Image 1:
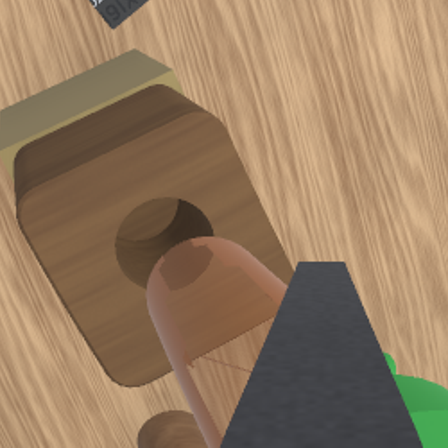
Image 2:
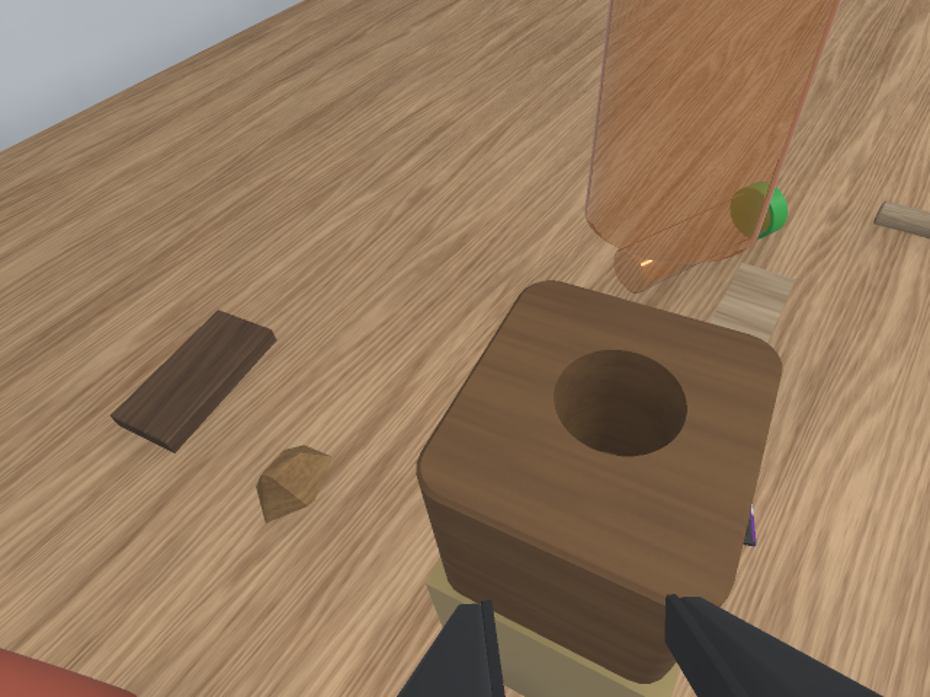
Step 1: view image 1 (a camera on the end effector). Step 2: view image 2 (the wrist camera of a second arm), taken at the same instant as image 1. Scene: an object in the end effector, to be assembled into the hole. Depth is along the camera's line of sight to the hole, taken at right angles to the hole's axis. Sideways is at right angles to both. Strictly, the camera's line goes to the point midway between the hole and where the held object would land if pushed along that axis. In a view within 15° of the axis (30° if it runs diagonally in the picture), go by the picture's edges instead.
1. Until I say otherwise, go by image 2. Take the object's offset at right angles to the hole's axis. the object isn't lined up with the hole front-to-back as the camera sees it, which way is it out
back, away from the camera
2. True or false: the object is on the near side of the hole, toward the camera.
False
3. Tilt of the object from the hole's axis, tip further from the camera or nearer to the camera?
Nearer
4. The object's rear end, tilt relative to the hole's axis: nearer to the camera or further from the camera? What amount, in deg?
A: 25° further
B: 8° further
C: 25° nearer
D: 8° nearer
B
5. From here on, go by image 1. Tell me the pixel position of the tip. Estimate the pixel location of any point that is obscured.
(206, 293)
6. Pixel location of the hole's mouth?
(165, 245)
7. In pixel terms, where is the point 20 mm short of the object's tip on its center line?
(226, 321)
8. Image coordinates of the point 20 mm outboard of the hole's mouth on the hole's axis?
(182, 271)
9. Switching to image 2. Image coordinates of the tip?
(668, 221)
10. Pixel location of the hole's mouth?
(619, 399)
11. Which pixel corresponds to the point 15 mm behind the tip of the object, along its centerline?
(689, 127)
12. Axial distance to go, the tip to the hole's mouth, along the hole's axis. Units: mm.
44.6 mm
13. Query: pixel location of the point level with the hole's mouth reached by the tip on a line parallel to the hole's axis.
(630, 388)
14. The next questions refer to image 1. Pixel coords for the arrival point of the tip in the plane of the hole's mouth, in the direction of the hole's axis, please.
(163, 231)
